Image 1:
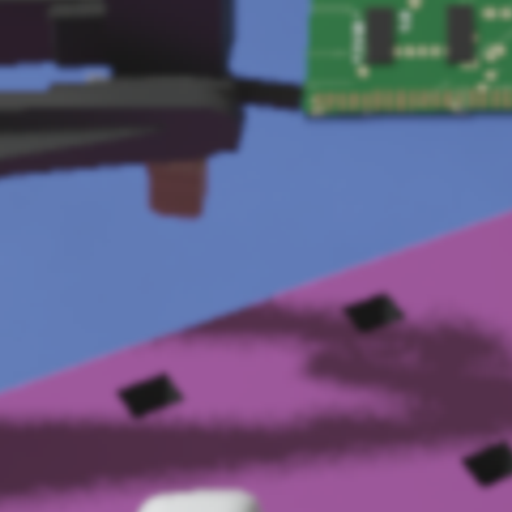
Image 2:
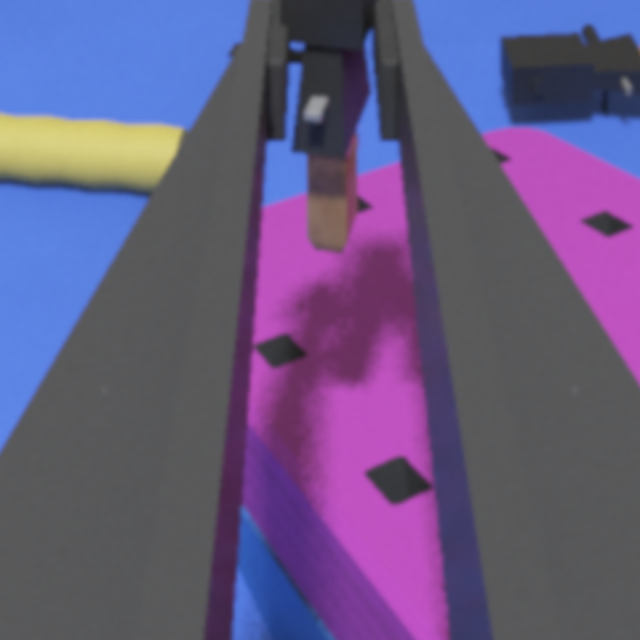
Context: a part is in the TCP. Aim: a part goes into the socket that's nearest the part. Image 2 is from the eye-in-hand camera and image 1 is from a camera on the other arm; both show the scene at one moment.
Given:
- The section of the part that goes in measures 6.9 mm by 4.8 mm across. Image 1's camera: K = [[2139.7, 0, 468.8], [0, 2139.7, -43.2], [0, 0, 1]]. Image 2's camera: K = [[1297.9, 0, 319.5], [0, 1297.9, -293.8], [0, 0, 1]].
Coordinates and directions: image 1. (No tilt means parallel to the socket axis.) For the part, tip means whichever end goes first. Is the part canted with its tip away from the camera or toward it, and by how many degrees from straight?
Tip away from the camera, 8°
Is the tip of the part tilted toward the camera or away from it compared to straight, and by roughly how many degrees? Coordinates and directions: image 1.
Away from the camera, 8°
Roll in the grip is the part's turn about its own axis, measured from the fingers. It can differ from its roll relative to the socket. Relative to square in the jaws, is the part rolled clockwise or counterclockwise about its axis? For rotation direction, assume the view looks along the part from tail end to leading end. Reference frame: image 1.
Clockwise
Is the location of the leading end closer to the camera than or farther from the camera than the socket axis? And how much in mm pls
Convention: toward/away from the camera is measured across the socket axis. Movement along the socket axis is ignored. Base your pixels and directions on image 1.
Farther, 4.3 mm
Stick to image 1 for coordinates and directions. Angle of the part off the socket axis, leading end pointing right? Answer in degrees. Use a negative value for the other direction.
+6
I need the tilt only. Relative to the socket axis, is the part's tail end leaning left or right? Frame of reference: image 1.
Left
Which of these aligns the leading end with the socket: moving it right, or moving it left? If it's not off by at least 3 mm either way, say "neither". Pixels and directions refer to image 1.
neither
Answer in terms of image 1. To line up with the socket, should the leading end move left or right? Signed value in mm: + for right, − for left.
-0.6
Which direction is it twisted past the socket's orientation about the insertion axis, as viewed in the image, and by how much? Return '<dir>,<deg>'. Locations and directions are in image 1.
clockwise,39
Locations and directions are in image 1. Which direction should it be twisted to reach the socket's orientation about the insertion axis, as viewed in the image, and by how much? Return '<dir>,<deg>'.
counterclockwise,39
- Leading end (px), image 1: (179, 207)
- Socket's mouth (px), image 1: (150, 395)
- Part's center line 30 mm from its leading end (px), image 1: (173, 43)
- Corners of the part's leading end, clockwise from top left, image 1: (162, 194), (201, 199), (196, 221), (156, 215)
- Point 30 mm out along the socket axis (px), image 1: (171, 232)
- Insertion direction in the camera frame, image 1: [-0.17, 0.79, 0.59]
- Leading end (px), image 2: (332, 239)
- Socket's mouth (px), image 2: (397, 479)
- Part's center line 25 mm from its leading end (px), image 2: (333, 45)
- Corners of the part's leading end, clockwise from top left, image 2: (323, 226), (351, 229), (342, 253), (314, 249)
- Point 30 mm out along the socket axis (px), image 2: (367, 241)
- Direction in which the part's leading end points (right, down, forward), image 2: [0.00, 0.98, 0.18]
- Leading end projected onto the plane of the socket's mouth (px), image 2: (363, 477)
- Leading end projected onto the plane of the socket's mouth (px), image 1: (158, 371)
